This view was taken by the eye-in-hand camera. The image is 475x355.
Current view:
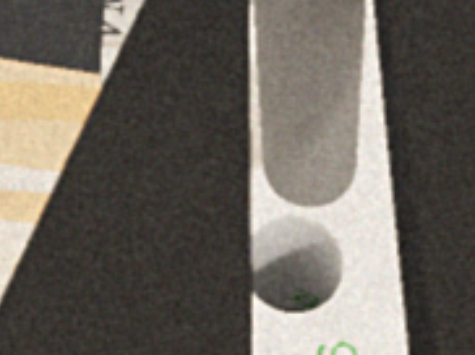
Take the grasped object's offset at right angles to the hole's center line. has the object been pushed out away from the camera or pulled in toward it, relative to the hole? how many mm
pushed out away from the camera, 6.4 mm
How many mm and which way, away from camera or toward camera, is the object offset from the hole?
6.4 mm away from the camera.
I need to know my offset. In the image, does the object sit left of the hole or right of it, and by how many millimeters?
Right of it, 0.9 mm
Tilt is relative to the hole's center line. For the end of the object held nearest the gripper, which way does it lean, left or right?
left
